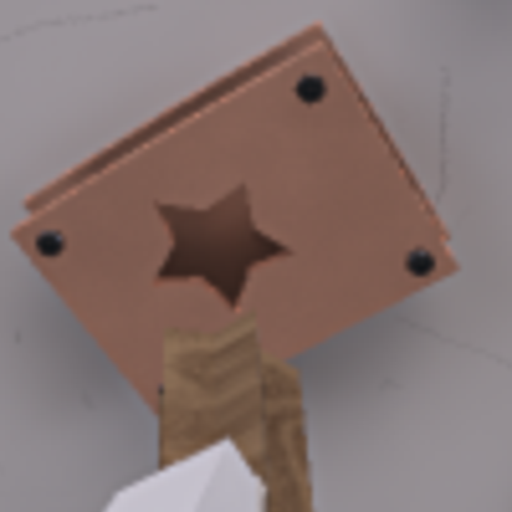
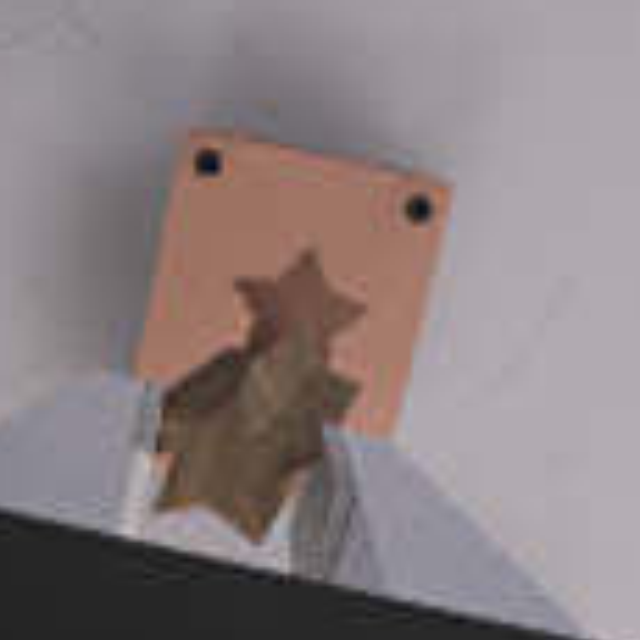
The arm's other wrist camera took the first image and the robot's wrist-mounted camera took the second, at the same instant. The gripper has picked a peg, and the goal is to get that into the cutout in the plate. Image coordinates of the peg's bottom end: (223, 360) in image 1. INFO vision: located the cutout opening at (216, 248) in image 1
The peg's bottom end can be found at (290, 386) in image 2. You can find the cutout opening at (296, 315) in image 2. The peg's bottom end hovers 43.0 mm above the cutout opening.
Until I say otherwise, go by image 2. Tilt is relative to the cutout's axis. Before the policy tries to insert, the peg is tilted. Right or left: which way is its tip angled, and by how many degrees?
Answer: Right, 8 degrees
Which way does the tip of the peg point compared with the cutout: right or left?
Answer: Right
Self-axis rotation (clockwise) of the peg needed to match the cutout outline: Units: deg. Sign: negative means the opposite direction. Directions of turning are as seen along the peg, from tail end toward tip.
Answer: -2
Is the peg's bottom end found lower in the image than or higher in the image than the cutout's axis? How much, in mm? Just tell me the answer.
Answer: Lower, 3.4 mm
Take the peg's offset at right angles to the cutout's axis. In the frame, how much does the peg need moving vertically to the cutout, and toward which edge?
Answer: 3.4 mm, toward the top edge
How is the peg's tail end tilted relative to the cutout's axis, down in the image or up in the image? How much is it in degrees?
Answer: Up, 4°
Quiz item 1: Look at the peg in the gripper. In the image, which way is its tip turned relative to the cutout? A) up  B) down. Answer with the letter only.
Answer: B
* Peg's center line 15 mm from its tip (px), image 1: (225, 427)
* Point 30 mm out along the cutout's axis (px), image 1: (209, 330)
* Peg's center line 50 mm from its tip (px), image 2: (225, 457)
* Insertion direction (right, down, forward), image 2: [0.06, -0.31, 0.95]
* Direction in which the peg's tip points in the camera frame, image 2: [0.19, -0.25, 0.95]
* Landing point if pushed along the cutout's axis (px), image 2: (294, 333)
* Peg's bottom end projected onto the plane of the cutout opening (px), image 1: (231, 237)
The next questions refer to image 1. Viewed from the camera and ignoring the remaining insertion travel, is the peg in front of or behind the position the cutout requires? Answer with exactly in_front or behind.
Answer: in_front
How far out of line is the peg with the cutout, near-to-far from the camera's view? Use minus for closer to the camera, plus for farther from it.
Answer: -2.4 mm
